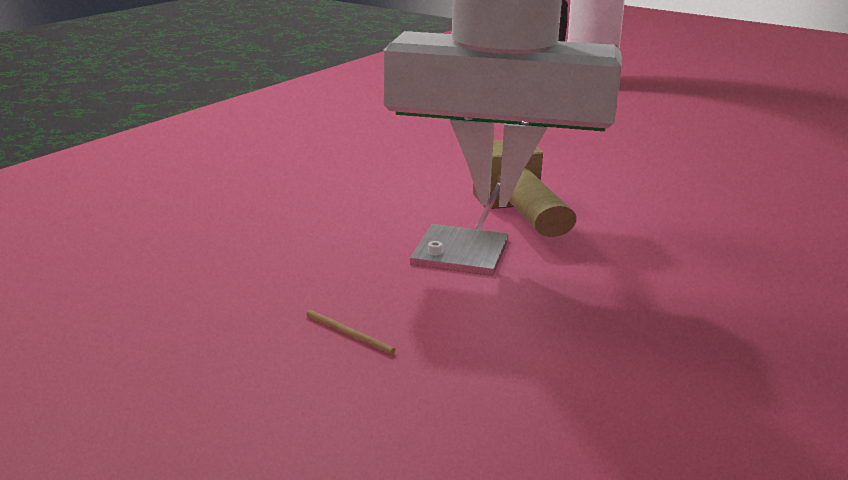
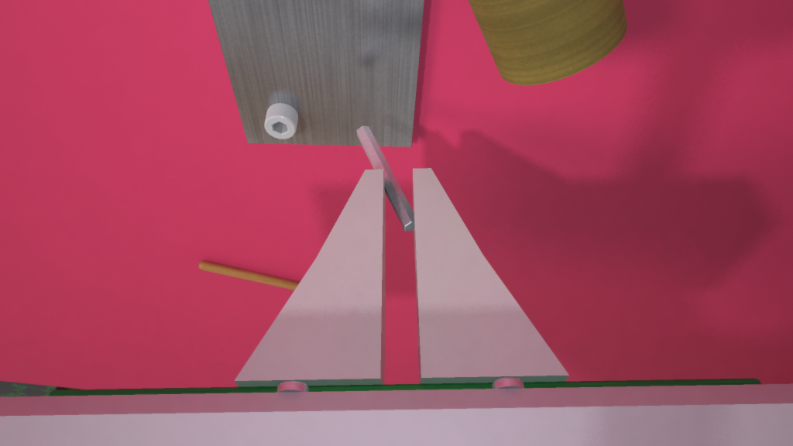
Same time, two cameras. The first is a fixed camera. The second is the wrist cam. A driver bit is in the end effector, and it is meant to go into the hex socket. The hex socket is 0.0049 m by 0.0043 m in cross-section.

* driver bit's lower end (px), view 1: (477, 229)
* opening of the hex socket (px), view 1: (435, 243)
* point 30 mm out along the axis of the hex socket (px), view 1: (436, 201)
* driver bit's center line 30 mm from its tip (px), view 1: (496, 191)
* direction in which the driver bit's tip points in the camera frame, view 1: [-0.37, 0.79, 0.48]
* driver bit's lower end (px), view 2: (362, 130)
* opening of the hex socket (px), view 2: (280, 128)
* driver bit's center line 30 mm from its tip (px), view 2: (402, 209)
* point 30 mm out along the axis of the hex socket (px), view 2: (265, 204)
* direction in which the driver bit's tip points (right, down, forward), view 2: [-0.37, -0.76, 0.53]
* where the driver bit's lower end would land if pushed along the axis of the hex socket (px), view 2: (363, 106)
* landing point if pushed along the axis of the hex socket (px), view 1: (476, 243)
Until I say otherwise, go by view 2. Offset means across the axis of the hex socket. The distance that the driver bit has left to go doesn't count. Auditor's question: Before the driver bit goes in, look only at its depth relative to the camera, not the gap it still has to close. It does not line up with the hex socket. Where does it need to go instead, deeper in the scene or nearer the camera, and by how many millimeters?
Deeper in the scene, 14 mm
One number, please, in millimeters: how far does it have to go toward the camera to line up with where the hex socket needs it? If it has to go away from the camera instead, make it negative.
-14 mm
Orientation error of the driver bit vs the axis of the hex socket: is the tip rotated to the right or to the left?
left
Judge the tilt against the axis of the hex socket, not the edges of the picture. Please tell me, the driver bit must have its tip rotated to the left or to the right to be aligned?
To the right.
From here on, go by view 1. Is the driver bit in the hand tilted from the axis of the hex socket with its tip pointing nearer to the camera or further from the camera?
further
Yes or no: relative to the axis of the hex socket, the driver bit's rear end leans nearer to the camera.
yes
